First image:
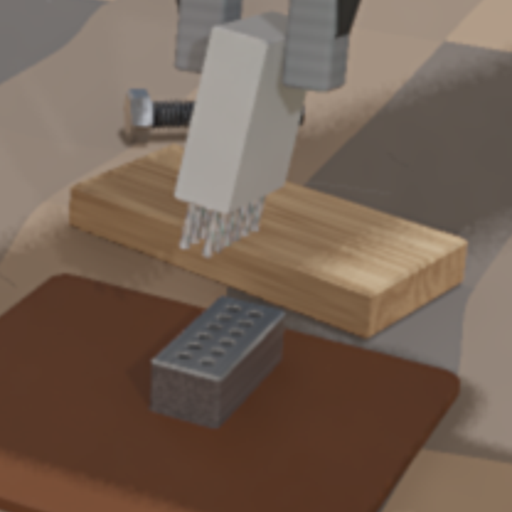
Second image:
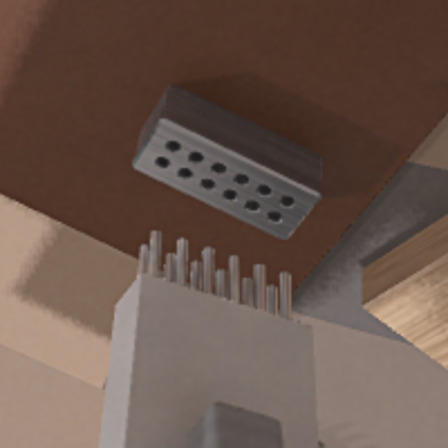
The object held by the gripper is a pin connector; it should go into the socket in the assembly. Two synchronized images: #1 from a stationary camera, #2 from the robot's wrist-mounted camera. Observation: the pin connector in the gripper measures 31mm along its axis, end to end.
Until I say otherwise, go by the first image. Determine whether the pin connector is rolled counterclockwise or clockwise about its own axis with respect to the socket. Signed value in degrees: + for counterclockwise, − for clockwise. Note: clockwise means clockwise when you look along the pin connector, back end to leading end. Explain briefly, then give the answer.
Across its leading end, its midline runs from (204, 232) to (235, 243)
Matched to the socket, that would run from (204, 232) to (235, 243)
So it's rolled about 0°
Answer: 0
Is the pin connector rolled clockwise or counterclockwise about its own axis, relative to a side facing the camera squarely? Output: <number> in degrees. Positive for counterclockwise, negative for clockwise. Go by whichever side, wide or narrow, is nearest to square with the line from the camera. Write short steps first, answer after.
Across its leading end, its midline runs from (204, 232) to (235, 243)
Square to the camera, that would run from (202, 234) to (236, 242)
So it's rolled about 19° clockwise
Answer: -19
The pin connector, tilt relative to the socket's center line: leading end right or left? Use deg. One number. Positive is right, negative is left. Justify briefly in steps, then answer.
Leading end at (219, 238)
30 mm back along its center line: (267, 35)
If it were straight, that would be at (232, 36)
The difference has a component of 35.1 px right
At about 7.35 px/mm, that's 35.1 / 7.35 = 4.8 mm
Its back end leans asin(4.8 / 30) = 9° that way, so its leading end points left
Answer: -9
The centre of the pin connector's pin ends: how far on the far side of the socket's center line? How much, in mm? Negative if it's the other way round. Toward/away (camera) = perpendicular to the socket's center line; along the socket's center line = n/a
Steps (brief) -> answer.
The first image: leading end at (219, 238), socket at (220, 334)
The second image: leading end at (215, 261), socket at (224, 182)
Let g be the gap along the axis, d the offset away from the first image's camera, and s the offset to the right in the first image
s ≈ -1.0 mm
In the first image it looks 13.4 mm out along the axis: 0.89 g + 0.45 d = 13.4
In the second image it looks 0.5 mm across the axis (right is positive): 1.0 d + 0.04 s = 0.5
Solving: g = 14.8 mm, d = 0.5 mm
Answer: 0.5
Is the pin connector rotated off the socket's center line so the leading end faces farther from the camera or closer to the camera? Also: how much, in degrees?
Closer, 6°
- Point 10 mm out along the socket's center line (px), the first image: (224, 271)
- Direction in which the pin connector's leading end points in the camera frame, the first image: [-0.19, 0.95, 0.24]
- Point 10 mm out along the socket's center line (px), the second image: (215, 237)
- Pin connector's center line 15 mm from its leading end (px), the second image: (211, 380)
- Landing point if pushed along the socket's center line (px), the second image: (229, 178)
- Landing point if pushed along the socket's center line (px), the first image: (213, 332)
